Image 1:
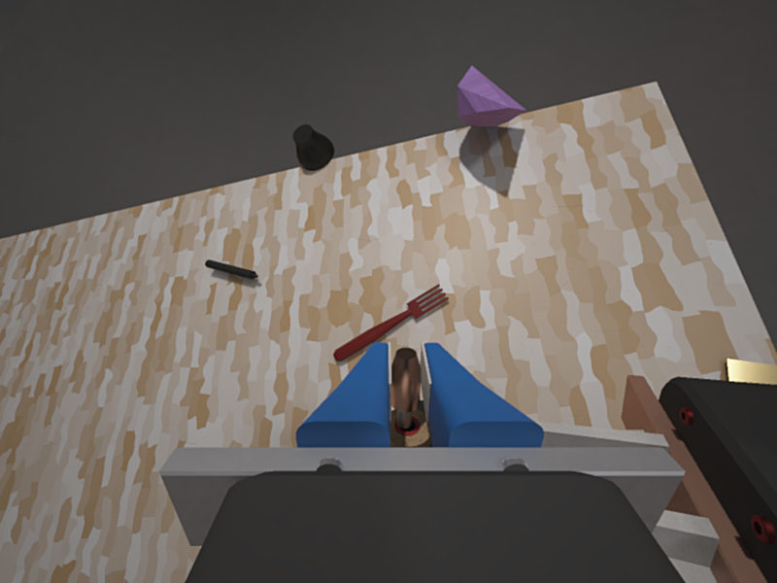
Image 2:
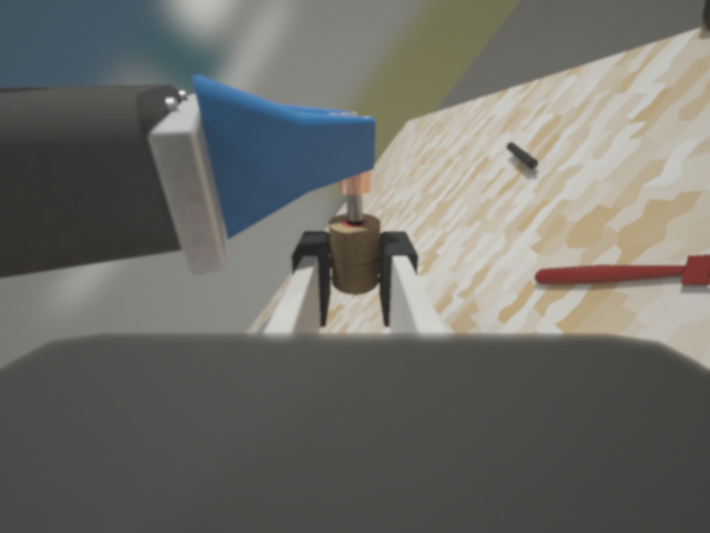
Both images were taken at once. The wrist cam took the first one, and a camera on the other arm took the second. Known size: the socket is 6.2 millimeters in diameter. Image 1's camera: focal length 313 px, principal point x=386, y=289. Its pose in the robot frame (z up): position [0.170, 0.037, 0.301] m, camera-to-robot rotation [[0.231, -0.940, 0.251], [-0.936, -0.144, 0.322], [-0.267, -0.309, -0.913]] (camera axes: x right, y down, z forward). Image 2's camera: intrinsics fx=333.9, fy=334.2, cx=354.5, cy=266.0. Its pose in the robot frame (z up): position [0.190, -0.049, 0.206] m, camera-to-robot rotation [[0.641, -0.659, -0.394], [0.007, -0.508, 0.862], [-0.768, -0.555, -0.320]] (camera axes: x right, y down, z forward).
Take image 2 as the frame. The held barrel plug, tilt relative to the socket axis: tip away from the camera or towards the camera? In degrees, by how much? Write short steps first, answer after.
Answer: Tip at x=354, y=220
10 mm back along its center line: x=354, y=193
If it were straight, that would be at x=354, y=193
The difference has a component of 0.0 px towards the camera
At about 0.93 px/mm, that's 0.0 / 0.93 = 0.0 mm
Its back end leans asin(0.0 / 10) = 0° that way
Answer: 0°
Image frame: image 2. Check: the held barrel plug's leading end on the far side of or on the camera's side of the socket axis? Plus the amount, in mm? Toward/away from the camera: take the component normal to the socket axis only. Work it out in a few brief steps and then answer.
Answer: Image 2: tip at x=354, y=220, socket at x=354, y=222
Image 1: tip at x=404, y=424, socket at x=407, y=425
Let g be the gap along the axis, d the offset away from image 2's camera, and s the offset to the right in image 2
s ≈ 0.0 mm
In image 2 it looks 0.6 mm out along the axis: 0.92 g + 0.39 d = 0.6
In image 1 it looks -1.2 mm across the axis (right is positive): -0.97 d + 0.26 s = -1.2
Solving: g = 0.1 mm, d = 1.2 mm
Answer: far side, 1.2 mm
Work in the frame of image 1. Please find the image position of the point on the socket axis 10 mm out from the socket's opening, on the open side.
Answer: x=407, y=404
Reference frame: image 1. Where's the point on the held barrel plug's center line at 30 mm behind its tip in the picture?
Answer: x=406, y=357
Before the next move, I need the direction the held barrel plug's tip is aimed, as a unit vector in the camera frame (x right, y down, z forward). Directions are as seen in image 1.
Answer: [0.00, 0.92, 0.40]
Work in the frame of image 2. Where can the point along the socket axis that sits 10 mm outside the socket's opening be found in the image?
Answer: x=354, y=194
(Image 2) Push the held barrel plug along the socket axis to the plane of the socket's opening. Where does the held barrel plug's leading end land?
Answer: x=354, y=220
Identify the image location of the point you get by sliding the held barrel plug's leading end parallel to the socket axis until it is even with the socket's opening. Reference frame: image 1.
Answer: x=404, y=424
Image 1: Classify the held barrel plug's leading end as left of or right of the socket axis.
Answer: left
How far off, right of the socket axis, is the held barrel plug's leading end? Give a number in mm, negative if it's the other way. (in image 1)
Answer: -1.2
